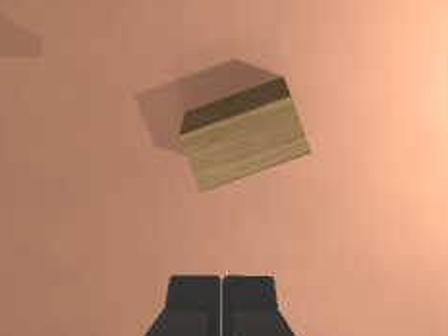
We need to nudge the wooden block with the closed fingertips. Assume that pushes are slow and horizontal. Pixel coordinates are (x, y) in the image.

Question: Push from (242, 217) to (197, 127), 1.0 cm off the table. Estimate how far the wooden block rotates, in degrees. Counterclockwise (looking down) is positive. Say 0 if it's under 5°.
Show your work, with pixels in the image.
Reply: In the image, it goes mostly up.
The center of mass is at (244, 131). Projected to the push's height, it's at (244, 126).
The push's line passes left of the center of mass.
Pushing up, left of the center of mass, turns it clockwise.
Answer: -46
